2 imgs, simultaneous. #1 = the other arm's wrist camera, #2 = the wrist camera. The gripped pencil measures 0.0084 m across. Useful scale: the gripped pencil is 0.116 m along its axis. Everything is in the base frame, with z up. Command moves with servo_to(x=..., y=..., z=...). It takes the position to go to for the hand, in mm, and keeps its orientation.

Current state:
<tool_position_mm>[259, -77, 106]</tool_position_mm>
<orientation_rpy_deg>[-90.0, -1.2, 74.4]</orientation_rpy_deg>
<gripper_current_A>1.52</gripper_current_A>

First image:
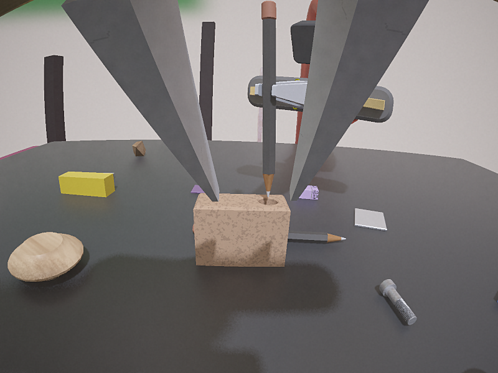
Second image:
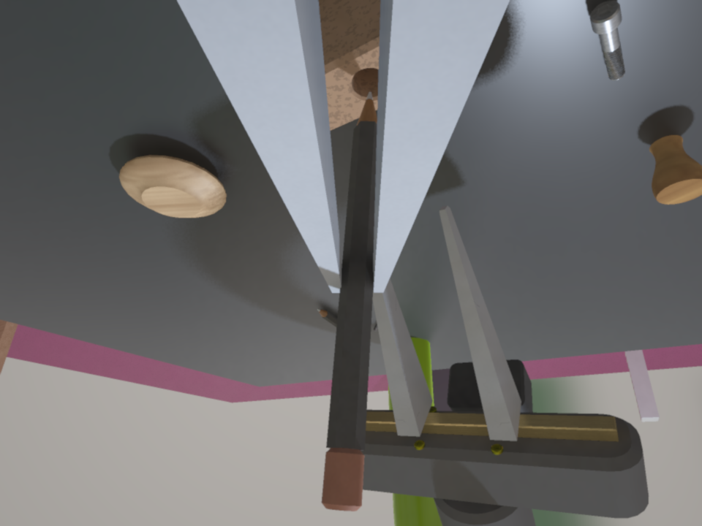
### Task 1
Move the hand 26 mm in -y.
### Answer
servo_to(x=259, y=-103, z=106)
